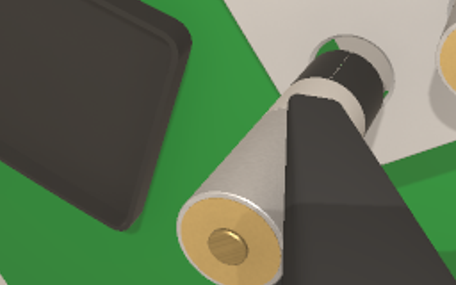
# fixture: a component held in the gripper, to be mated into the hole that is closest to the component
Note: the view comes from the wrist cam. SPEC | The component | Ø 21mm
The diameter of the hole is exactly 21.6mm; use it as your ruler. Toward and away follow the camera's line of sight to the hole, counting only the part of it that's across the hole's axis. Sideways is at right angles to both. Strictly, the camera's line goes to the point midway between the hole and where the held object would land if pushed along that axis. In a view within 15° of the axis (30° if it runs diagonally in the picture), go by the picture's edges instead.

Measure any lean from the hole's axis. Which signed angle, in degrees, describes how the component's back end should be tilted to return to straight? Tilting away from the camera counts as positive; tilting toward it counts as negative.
+4°
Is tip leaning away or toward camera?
away
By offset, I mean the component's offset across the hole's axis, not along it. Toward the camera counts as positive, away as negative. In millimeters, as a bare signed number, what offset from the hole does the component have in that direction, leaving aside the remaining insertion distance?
1.4
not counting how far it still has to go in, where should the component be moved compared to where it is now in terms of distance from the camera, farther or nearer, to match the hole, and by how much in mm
farther, 1.4 mm
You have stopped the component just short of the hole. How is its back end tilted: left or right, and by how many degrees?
Left, 2°
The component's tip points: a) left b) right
b
